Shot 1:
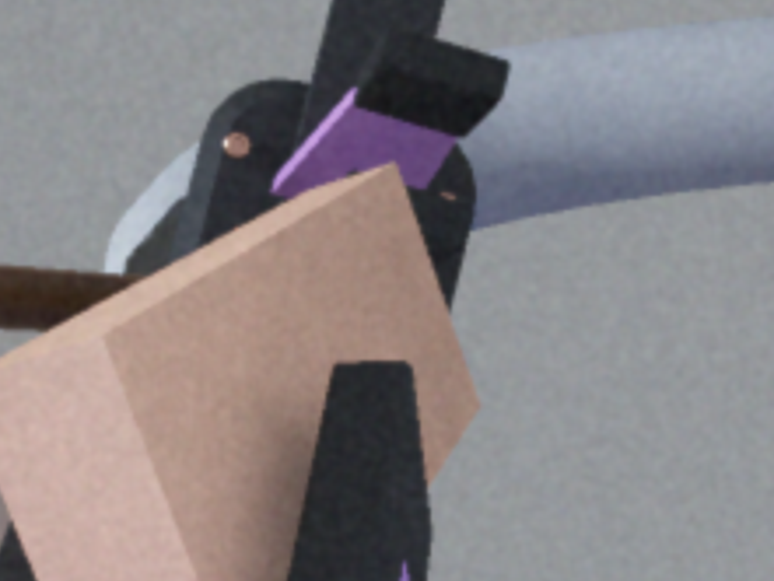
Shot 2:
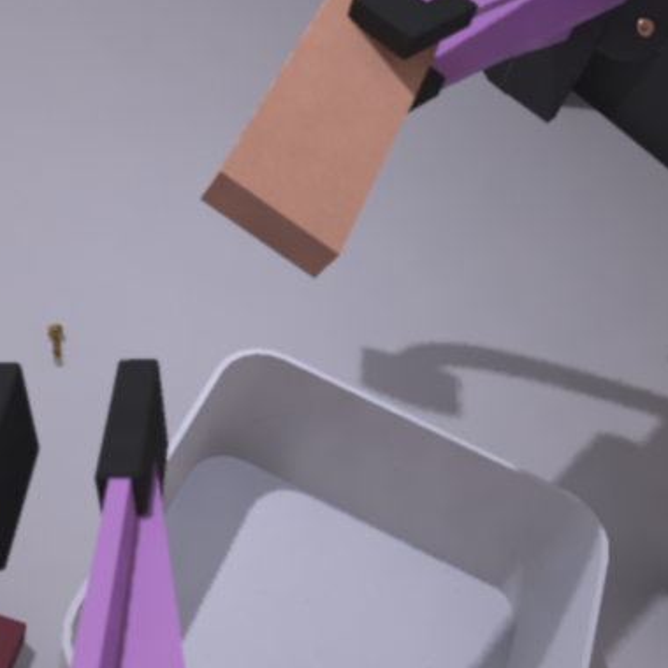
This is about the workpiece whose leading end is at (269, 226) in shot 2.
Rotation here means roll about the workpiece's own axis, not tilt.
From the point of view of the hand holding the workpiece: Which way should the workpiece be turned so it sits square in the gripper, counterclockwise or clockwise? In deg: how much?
clockwise, 16°
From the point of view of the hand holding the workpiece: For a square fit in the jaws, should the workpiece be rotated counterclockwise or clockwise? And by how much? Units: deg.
clockwise, 16°
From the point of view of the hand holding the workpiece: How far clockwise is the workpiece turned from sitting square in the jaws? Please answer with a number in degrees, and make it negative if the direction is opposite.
-16
